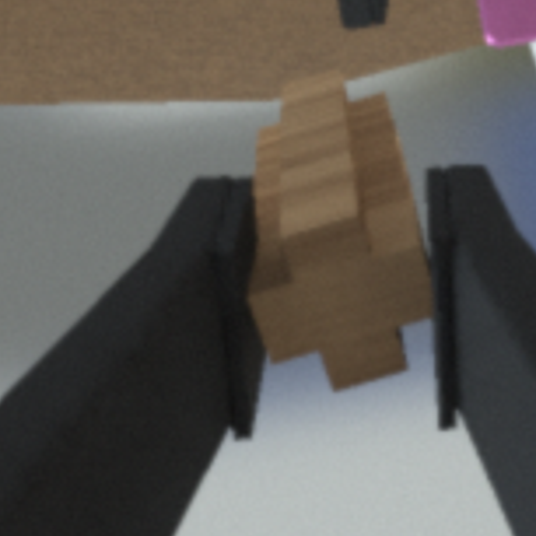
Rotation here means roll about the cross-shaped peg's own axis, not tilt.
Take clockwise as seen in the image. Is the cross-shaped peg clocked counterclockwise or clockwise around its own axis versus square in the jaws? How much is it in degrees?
13 degrees counterclockwise
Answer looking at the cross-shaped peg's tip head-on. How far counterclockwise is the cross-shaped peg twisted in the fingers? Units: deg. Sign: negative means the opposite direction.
-13
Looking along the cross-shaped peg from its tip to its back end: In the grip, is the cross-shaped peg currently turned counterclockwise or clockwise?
clockwise
